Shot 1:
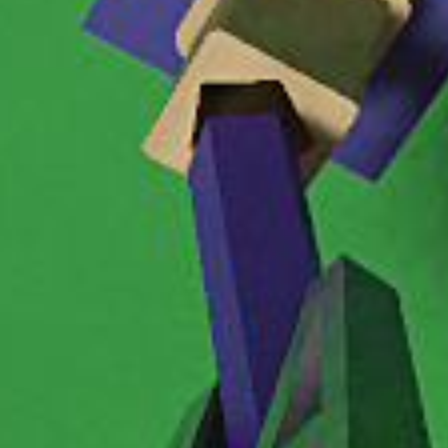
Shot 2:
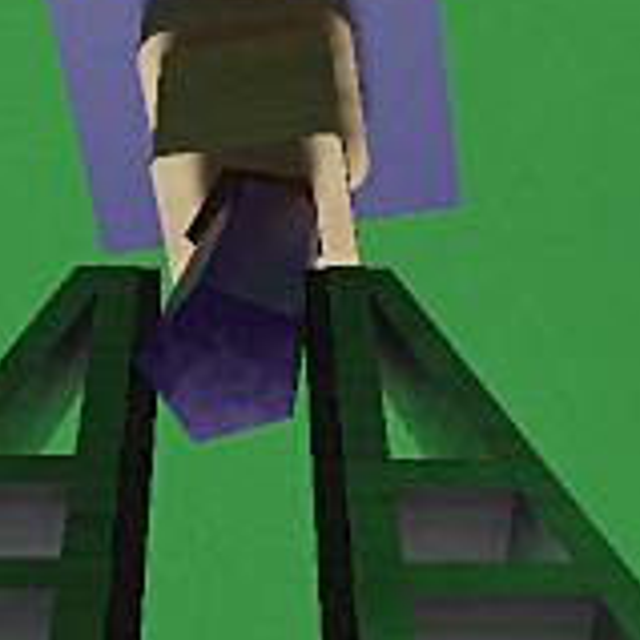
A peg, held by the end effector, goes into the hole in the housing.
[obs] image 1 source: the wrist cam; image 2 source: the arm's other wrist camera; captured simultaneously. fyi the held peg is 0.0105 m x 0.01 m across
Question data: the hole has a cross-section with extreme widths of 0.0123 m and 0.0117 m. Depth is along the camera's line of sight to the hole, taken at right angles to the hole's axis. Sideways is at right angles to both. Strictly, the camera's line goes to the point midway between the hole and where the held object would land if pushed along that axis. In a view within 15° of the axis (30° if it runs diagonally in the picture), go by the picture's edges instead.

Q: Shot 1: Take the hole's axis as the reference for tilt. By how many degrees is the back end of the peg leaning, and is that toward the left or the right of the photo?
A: 20°, toward the right.
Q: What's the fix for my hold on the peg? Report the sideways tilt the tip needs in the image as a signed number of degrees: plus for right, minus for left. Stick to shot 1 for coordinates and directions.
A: 20°
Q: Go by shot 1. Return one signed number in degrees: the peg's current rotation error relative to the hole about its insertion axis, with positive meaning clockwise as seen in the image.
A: 9
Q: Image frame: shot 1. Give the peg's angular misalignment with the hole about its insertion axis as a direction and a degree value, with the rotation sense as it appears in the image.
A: clockwise 9 deg
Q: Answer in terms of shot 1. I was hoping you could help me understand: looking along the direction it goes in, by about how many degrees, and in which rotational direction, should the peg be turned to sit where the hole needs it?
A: 9° counterclockwise
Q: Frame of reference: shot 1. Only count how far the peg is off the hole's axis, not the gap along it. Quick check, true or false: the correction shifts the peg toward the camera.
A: True
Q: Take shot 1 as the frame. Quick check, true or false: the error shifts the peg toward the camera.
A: False
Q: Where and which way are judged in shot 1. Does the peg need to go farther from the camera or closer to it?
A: Closer to the camera, by 0.7 mm.
